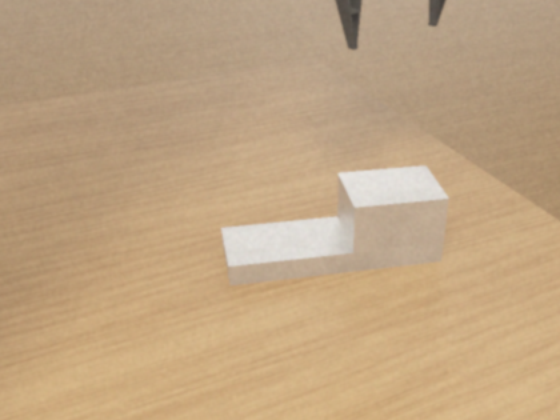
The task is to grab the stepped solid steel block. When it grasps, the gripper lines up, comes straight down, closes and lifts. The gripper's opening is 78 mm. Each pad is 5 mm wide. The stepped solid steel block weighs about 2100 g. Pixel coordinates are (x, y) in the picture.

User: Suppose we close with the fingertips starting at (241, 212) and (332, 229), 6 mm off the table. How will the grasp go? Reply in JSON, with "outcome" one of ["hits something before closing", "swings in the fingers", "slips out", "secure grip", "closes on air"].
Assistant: {"outcome": "hits something before closing"}
